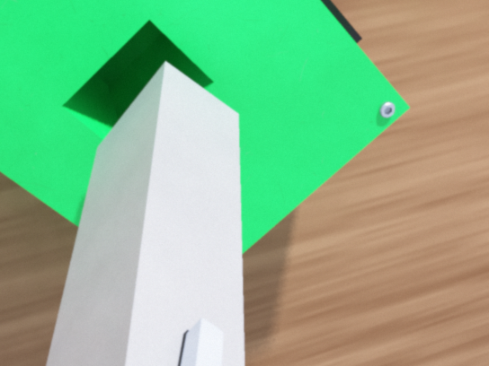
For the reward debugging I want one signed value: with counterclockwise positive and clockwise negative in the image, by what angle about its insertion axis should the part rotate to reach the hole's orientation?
-10°

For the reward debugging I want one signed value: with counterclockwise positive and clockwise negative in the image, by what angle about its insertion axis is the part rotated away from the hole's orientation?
10°

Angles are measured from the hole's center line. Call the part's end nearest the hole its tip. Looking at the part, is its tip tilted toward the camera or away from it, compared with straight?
away

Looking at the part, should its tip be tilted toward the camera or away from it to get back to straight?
toward

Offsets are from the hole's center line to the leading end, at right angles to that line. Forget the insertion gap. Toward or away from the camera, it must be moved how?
Toward the camera

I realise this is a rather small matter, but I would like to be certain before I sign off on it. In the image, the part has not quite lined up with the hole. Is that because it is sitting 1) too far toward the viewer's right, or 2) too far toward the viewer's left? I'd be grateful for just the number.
1

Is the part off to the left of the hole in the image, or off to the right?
It's off to the right.

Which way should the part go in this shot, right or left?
It should go left.

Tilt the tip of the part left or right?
Left

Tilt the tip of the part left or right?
Left
